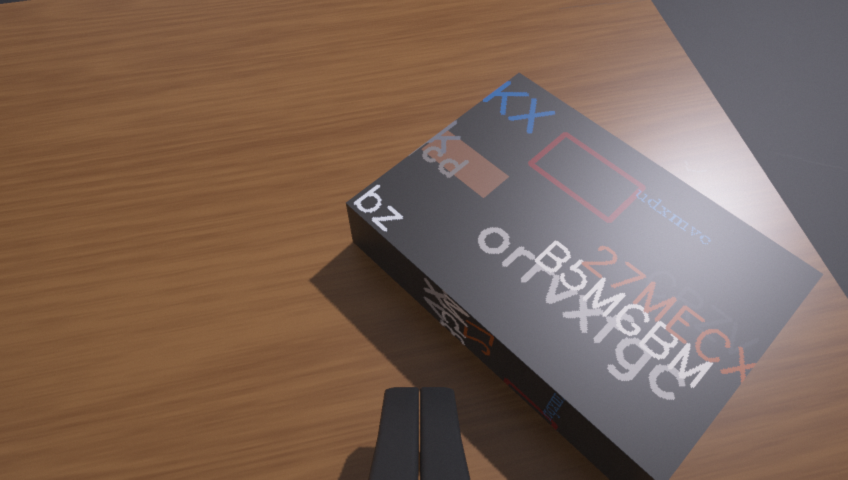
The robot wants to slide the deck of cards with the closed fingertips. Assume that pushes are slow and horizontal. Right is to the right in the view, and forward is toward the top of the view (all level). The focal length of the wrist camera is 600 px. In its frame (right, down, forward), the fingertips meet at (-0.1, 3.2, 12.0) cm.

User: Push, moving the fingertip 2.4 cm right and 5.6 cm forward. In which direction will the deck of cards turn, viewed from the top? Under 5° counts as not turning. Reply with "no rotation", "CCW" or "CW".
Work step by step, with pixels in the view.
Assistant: The push goes from (419, 397) to (514, 177).
In the view, it goes mostly up.
The center of mass is at (568, 256). Projected to the push's height, it's at (570, 251).
The push's line passes left of the center of mass.
Pushing up, left of the center of mass, turns it clockwise.
Answer: CW

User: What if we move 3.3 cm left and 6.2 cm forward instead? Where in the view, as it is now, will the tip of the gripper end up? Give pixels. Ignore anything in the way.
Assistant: (290, 157)

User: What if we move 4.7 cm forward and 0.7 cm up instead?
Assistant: (419, 189)

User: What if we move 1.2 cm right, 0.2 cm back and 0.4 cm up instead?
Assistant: (482, 403)
